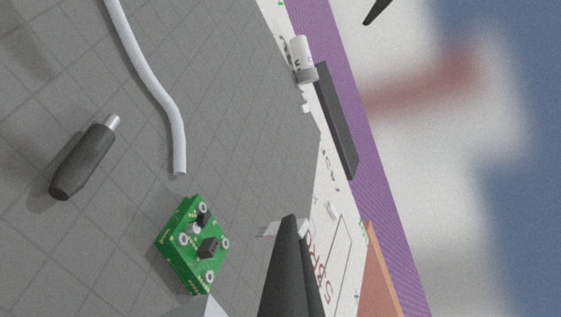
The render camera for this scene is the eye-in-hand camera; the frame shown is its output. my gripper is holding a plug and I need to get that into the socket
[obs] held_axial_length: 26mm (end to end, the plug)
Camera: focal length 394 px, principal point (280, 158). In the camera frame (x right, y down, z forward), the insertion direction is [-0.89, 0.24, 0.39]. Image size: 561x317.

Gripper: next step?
Swing the plug's rear end 5° toward the top of the picture and 15° further from the camera, pivoting on its tip. Shift the plug 3 mm toward the bottom of the picture and 4 mm further from the camera. Then push it straight in.
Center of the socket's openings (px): (214, 246)
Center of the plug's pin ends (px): (258, 232)
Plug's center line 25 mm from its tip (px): (302, 228)
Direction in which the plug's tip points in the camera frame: [-0.76, 0.18, 0.62]
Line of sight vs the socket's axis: 55°
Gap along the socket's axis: 27 mm
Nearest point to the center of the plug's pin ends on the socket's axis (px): (263, 237)
